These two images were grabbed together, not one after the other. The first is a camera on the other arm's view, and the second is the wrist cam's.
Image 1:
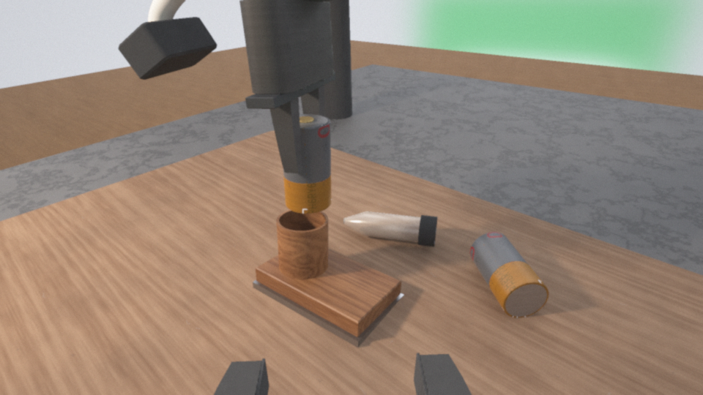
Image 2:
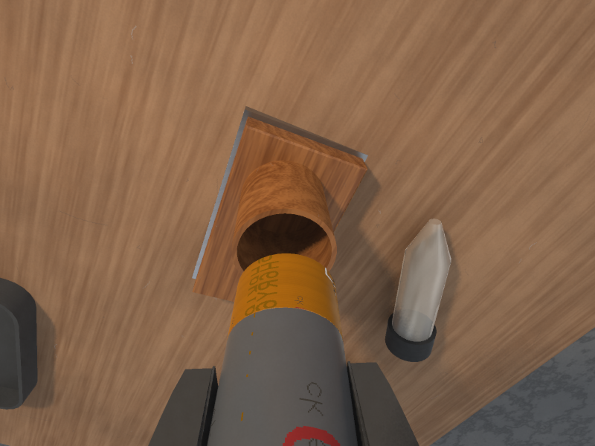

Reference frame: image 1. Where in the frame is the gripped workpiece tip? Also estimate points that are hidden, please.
(308, 202)
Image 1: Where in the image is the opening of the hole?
(302, 219)
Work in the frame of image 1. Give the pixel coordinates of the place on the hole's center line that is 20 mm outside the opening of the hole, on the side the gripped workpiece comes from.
(301, 194)
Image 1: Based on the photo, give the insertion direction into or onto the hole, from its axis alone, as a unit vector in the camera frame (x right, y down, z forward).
[-0.04, 0.90, 0.43]
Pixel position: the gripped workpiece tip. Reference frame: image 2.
(286, 291)
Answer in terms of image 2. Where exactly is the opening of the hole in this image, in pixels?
(284, 253)
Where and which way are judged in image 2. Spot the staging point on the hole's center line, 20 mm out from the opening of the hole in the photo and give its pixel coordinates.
(285, 292)
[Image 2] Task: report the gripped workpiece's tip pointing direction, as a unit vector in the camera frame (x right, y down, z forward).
[-0.01, -0.54, 0.84]
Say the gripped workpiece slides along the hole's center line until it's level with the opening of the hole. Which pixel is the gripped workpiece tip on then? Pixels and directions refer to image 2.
(285, 264)
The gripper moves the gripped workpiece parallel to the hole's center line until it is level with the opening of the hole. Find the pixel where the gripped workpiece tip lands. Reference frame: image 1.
(308, 220)
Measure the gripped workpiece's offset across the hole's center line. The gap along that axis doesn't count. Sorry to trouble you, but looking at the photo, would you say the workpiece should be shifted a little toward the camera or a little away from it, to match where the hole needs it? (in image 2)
toward
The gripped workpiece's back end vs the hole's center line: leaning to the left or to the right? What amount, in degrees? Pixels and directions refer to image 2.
left, 2 degrees
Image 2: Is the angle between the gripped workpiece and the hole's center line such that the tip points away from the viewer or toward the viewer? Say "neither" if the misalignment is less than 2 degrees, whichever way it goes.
neither
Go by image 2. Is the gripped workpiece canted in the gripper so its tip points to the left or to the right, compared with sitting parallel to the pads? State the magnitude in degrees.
right, 2 degrees
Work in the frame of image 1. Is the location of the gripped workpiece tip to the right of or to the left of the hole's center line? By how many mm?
right, 4.7 mm
